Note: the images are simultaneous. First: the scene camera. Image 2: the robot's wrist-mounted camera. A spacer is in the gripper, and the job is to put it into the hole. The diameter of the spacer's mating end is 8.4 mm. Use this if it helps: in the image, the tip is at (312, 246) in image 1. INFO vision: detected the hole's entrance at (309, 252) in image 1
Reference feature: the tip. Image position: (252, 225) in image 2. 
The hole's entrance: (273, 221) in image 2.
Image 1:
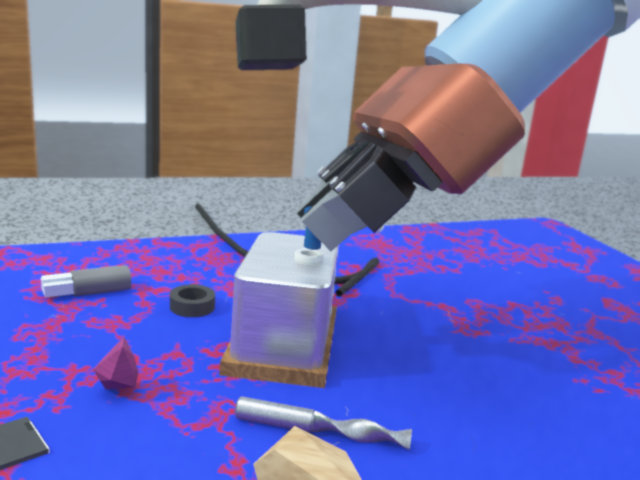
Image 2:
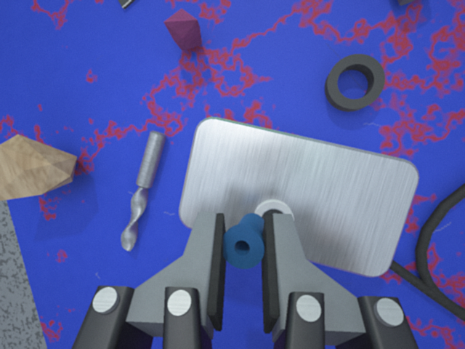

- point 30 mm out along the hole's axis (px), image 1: (315, 192)
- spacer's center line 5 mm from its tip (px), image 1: (313, 236)
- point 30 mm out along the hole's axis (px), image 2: (279, 261)
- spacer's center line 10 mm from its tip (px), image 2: (247, 236)
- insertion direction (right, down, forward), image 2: [0.12, -0.11, 0.99]
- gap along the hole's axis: 5.5 mm
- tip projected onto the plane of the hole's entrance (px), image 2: (253, 220)
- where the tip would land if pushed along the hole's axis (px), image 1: (311, 257)
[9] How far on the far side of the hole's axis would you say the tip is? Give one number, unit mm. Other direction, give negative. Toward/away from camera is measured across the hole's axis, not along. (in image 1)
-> -7.1
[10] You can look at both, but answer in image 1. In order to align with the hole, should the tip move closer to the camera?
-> no
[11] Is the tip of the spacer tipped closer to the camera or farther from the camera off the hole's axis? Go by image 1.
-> farther
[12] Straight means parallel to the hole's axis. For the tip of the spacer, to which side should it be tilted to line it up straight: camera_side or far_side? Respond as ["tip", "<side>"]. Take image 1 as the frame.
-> ["tip", "camera_side"]
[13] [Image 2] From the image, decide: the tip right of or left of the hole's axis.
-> left
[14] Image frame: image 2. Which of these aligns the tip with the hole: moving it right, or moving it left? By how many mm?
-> 7.1 mm right
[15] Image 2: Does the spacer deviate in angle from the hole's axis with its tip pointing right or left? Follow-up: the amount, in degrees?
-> 6° right
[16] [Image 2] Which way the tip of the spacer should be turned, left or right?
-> It should be turned to the left.
